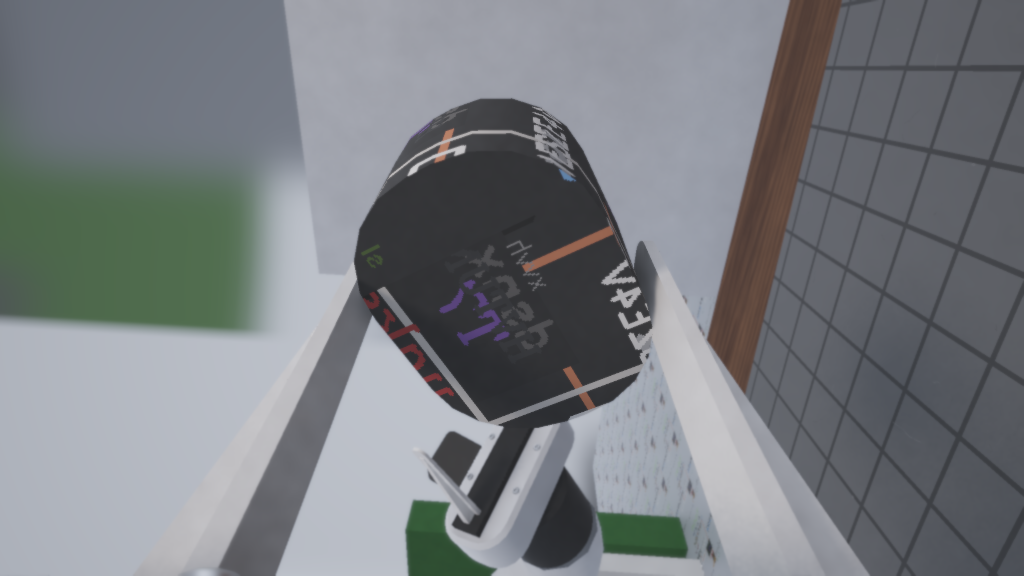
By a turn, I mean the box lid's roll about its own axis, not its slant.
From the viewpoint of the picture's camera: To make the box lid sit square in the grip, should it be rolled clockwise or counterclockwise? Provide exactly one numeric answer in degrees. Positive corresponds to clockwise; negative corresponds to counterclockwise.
29
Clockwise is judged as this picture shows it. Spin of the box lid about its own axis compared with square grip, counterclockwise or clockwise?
Counterclockwise
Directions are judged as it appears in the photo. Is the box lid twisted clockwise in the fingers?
No
